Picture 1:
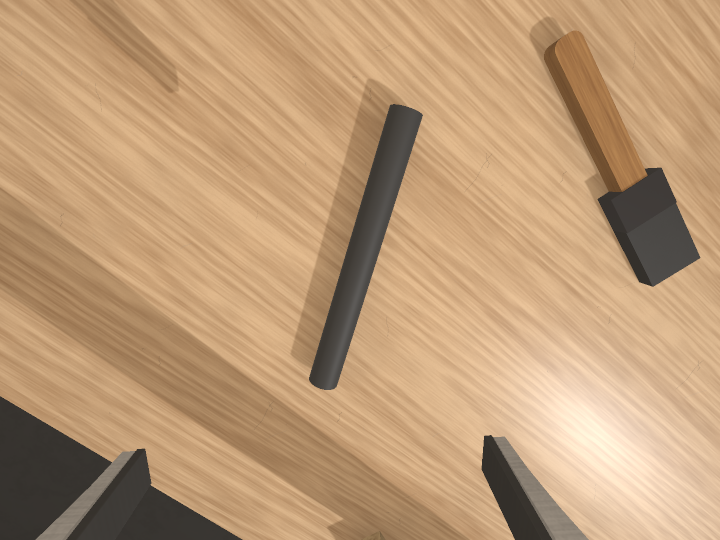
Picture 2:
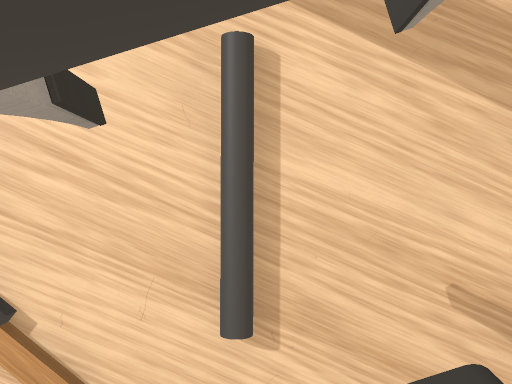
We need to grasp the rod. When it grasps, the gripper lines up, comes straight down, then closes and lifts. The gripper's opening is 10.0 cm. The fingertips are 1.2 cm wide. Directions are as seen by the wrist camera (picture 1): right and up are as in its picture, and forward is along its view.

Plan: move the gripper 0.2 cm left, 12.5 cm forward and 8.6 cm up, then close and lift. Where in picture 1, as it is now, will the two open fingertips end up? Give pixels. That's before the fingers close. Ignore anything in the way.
[260, 226] and [414, 224]

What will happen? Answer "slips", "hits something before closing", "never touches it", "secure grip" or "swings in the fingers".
secure grip
